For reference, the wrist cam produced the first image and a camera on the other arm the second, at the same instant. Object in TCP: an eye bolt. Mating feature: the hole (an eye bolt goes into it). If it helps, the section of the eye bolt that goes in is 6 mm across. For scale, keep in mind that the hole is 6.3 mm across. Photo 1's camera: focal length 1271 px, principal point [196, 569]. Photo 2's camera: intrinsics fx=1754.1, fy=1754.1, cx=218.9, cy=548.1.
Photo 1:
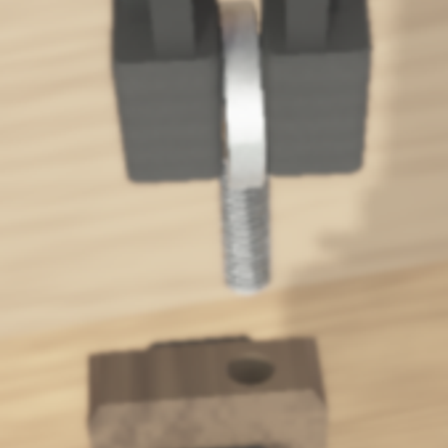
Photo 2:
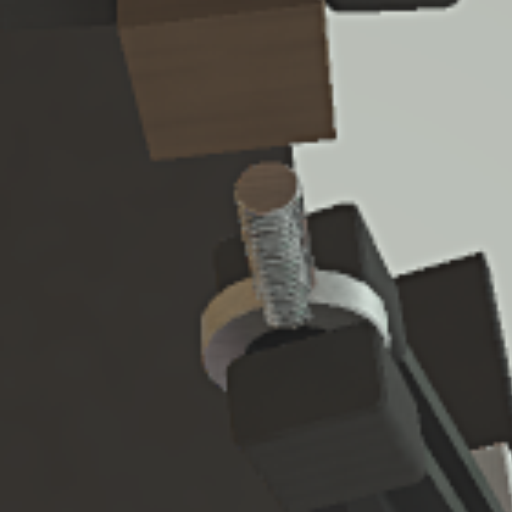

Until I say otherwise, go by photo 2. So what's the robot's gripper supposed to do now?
It's lined up and straight, so push it straight in.
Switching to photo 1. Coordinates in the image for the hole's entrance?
[250, 368]
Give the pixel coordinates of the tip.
[247, 279]
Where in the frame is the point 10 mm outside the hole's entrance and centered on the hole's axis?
[248, 305]
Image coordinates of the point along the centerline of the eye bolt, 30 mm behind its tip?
[239, 38]
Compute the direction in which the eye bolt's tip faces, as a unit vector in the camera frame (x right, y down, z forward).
[0.06, 0.65, 0.76]
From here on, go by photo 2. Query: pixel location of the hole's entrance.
[247, 75]
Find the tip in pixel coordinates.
[267, 186]
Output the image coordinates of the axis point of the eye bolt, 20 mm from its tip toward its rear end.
[290, 319]
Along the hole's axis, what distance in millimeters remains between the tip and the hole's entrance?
13.9 mm
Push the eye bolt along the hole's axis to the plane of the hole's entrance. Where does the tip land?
[248, 75]
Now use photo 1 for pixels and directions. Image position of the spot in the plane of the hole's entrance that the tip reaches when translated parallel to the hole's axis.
[250, 369]
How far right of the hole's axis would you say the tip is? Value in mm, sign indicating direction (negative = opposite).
0.0
